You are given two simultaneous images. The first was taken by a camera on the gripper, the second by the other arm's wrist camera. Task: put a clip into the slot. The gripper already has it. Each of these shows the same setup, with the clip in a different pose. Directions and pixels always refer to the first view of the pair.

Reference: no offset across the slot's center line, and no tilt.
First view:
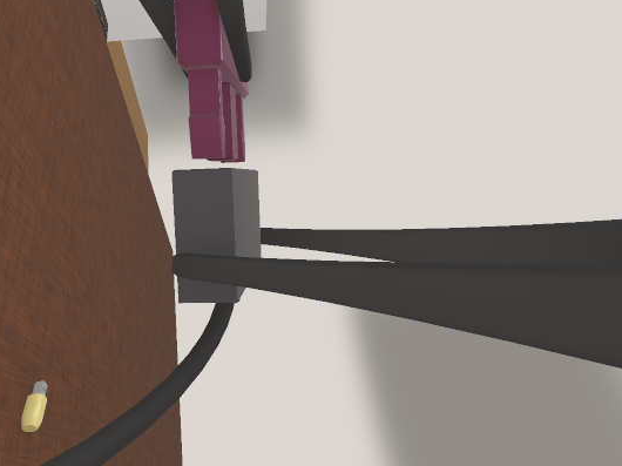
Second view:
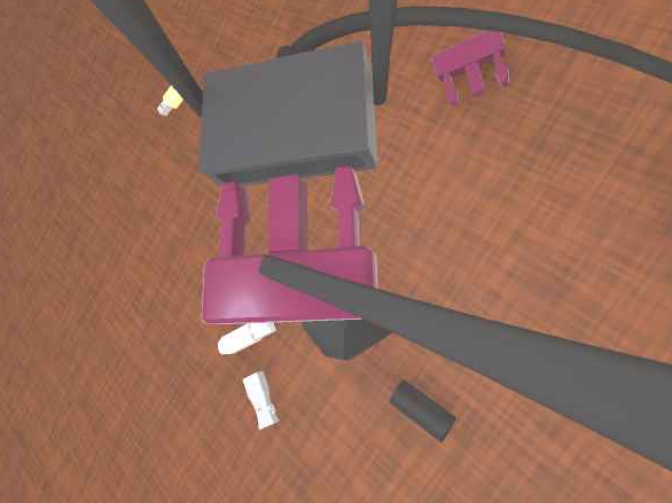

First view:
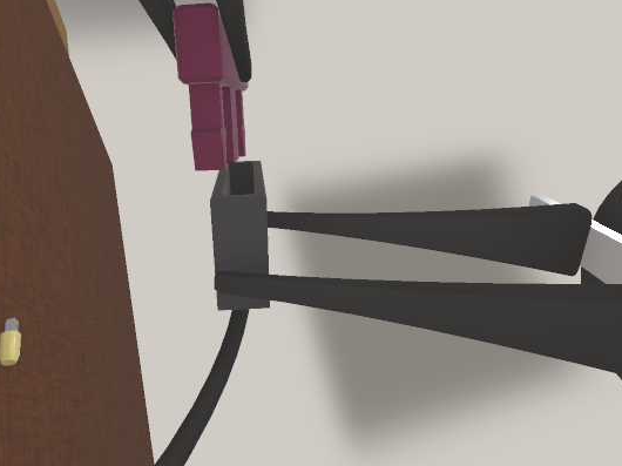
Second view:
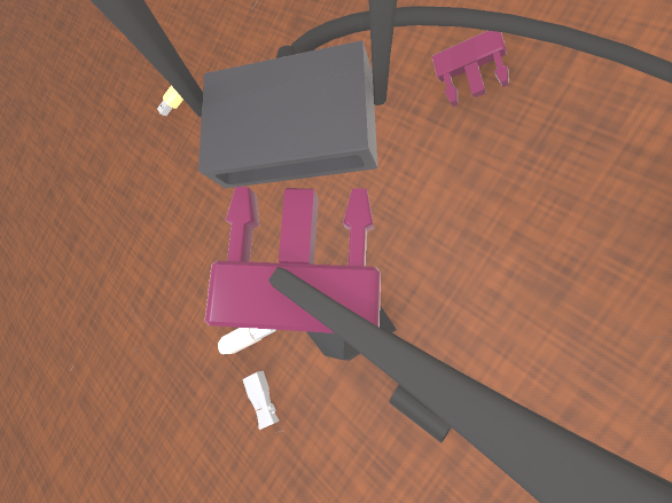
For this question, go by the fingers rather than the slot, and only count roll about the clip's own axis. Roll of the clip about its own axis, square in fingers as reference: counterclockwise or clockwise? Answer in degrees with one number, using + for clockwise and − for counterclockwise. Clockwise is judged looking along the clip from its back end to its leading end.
0

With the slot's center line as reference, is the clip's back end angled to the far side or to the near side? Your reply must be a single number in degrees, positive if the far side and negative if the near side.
+5

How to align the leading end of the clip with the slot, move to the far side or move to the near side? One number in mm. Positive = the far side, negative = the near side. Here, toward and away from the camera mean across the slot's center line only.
+1.9

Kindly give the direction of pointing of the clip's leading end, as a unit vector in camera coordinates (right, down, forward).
[0.04, 0.98, 0.20]

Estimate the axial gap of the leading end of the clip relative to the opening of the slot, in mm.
4.4

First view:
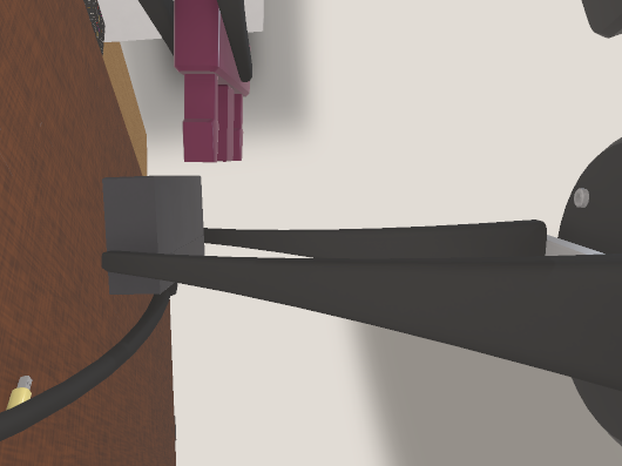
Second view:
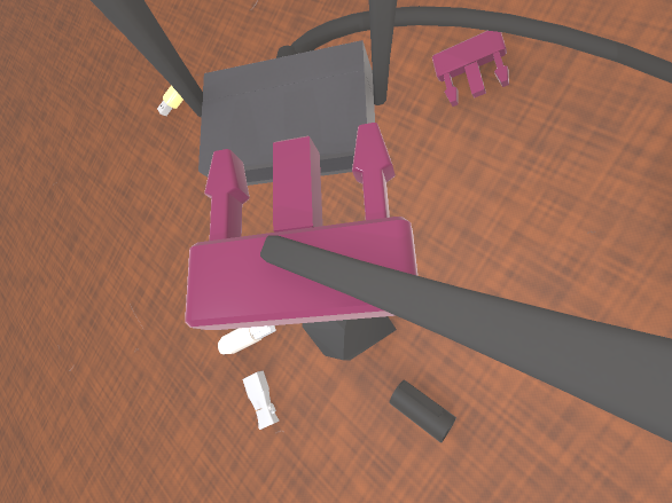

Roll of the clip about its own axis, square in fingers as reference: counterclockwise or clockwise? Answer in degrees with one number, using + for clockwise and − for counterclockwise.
+2

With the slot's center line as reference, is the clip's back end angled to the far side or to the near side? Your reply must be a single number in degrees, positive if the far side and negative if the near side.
-4

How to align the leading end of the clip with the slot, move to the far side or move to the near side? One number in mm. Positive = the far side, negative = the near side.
+14.2

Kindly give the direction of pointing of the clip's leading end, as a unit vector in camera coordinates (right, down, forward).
[-0.03, 0.99, 0.11]

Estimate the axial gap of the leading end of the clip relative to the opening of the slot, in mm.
3.2

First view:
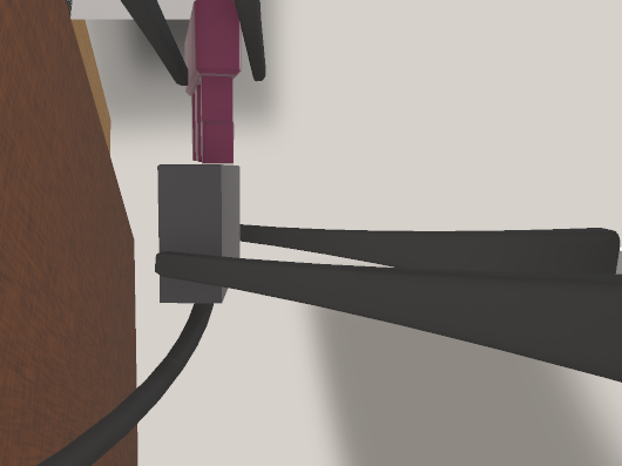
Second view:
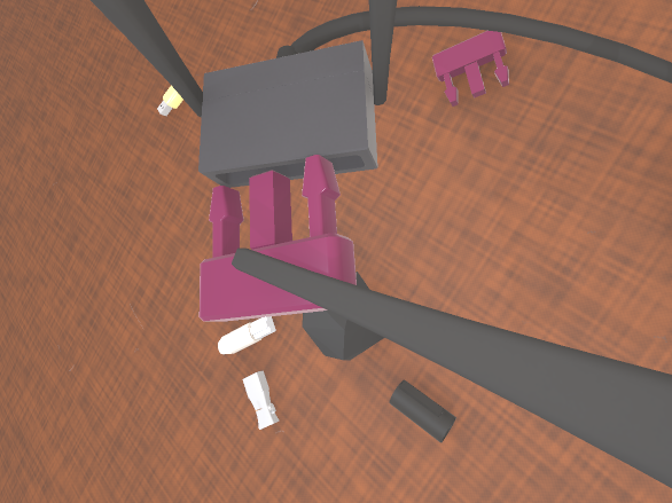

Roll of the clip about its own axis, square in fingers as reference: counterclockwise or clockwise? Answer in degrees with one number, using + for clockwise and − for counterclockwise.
-20

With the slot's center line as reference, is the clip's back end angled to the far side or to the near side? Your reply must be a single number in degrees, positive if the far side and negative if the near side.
-2

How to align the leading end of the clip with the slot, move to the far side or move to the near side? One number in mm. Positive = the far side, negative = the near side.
-5.0

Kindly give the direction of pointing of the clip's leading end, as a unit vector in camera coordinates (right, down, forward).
[0.00, 0.99, 0.12]

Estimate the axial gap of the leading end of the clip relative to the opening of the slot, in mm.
0.8
